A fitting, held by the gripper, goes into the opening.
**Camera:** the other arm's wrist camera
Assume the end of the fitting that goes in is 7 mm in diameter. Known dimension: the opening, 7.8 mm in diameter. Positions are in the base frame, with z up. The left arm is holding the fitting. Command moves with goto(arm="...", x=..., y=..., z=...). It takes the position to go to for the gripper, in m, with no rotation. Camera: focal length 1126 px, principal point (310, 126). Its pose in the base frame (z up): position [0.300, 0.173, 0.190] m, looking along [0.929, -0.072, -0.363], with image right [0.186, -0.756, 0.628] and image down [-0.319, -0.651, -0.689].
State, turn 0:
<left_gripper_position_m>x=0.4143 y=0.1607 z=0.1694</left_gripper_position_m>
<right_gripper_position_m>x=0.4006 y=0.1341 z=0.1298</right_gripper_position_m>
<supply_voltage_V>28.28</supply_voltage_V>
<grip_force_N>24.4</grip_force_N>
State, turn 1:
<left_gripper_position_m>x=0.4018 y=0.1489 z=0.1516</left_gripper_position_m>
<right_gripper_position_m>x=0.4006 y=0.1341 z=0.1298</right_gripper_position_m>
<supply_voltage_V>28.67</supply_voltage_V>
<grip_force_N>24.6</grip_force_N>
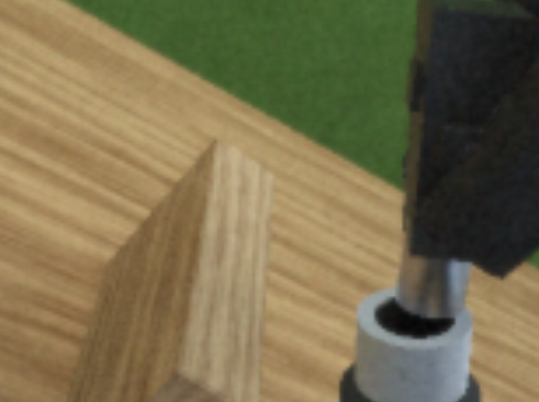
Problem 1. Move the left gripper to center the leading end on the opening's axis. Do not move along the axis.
goto(arm="left", x=0.4014, y=0.1500, z=0.1507)
